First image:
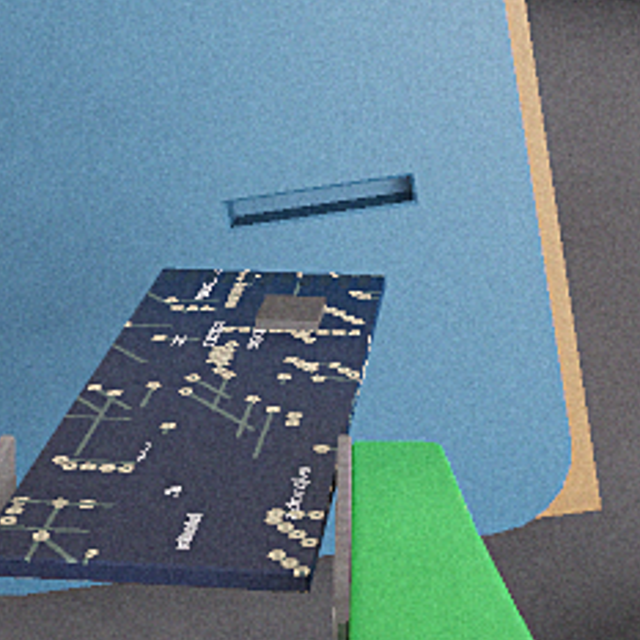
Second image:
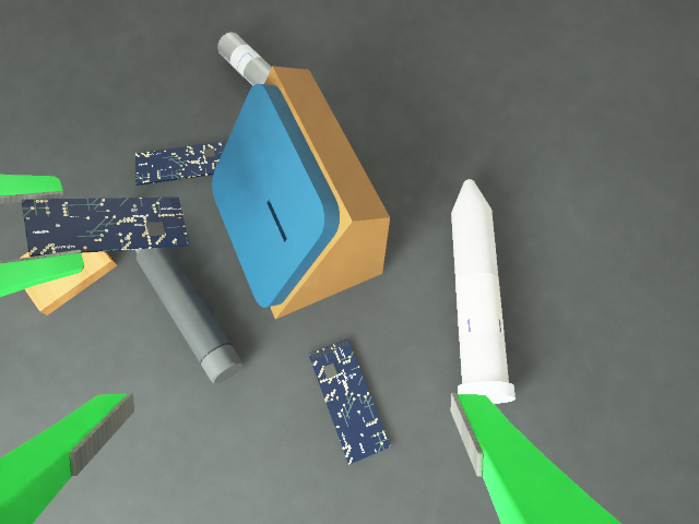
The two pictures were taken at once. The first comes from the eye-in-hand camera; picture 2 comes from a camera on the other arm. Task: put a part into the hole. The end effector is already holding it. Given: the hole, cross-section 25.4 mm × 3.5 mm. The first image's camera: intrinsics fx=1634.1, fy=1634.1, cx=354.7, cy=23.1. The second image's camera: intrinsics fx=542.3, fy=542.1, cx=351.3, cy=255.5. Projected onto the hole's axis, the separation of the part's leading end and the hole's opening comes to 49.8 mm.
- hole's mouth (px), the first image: [319, 203]
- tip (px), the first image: [273, 278]
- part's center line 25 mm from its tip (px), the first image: [231, 370]
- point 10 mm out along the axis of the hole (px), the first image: [313, 224]
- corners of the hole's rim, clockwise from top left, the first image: [225, 204], [409, 177], [414, 202], [230, 228]
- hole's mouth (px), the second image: [275, 220]
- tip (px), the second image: [183, 221]
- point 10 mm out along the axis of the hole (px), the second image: [258, 221]
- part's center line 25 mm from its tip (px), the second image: [124, 223]
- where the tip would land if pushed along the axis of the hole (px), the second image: [280, 212]
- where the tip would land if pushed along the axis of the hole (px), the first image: [310, 159]
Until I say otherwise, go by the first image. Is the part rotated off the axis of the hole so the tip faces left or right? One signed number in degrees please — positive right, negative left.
3
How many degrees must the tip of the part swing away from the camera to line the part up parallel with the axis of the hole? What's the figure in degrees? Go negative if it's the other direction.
1
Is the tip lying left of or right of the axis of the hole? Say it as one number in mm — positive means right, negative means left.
-2.8
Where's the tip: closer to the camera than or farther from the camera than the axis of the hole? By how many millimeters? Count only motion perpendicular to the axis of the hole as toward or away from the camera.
5.6 mm closer
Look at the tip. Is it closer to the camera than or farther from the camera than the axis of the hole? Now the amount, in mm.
5.6 mm closer
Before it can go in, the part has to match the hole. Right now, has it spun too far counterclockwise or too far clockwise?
clockwise
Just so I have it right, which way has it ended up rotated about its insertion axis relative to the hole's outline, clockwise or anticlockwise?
Clockwise
